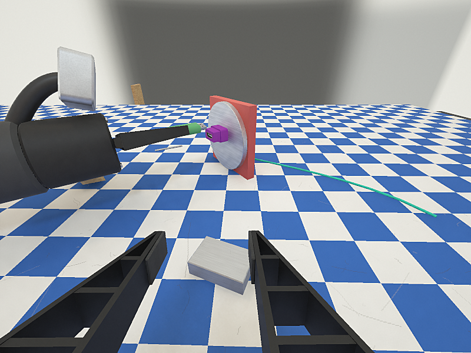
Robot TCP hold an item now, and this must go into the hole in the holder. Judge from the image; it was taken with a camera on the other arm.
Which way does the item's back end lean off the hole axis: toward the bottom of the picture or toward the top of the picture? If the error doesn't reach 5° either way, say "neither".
neither

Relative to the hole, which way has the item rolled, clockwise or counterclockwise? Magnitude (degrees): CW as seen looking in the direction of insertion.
Hard to tell from this view: somewhere between 19° clockwise and 23° counterclockwise. I'd look again from closer, or from another side.

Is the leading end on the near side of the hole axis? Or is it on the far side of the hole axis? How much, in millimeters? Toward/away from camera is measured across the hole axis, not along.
Unclear from this view: probably between 13.0 mm to the near side and 0.0 mm. A closer look or another angle would help.
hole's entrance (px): [209, 135]
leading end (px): [204, 126]
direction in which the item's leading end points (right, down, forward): [0.83, -0.28, 0.49]
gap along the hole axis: 6.5 mm
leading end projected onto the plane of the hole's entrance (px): [209, 125]
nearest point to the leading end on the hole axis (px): [205, 136]
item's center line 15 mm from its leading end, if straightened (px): [193, 128]
